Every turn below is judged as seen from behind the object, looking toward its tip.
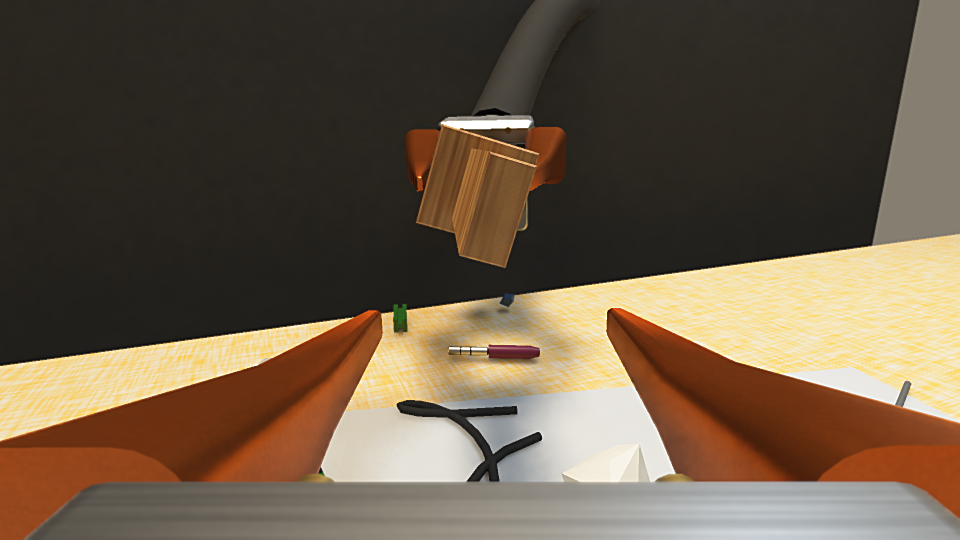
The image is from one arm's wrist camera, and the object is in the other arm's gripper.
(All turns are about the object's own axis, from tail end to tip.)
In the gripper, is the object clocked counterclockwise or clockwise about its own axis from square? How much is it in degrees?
counterclockwise, 17 degrees
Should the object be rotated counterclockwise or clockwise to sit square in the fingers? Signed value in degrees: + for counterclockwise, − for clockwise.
-17
